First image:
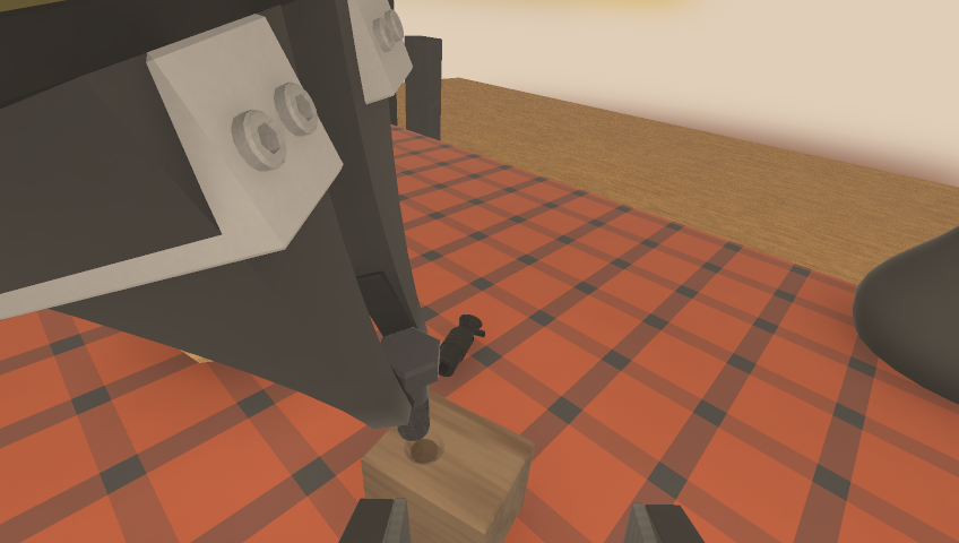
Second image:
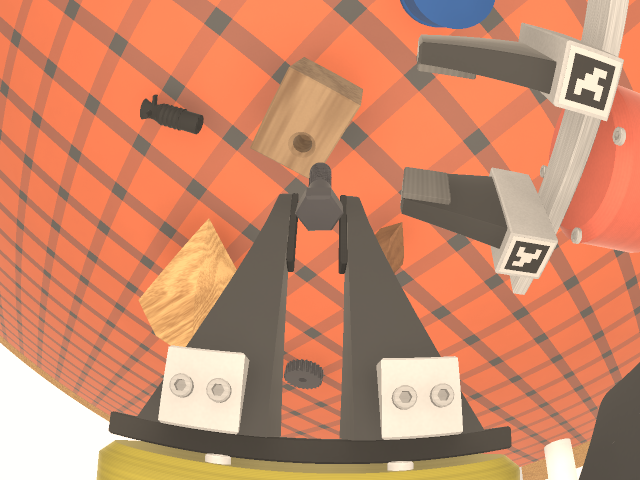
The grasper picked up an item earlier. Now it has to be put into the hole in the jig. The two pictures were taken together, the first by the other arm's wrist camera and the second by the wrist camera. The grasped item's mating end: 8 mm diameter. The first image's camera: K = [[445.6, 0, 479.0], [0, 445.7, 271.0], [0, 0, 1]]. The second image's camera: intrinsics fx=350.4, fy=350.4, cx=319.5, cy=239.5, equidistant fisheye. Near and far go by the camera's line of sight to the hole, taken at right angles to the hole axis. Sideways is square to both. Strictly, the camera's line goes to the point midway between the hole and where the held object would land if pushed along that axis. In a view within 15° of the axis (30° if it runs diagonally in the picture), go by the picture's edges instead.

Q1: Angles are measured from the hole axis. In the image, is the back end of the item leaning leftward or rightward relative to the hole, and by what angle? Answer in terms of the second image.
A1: Rightward, 6.8°
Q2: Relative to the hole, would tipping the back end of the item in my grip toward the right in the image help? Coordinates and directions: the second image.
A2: No
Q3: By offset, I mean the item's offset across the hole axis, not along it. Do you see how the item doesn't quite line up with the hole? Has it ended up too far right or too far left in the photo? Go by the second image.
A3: It's ended up too far right.
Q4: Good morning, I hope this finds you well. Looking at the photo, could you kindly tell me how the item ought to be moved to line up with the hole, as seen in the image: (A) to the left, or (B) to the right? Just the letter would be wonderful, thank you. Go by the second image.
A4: A
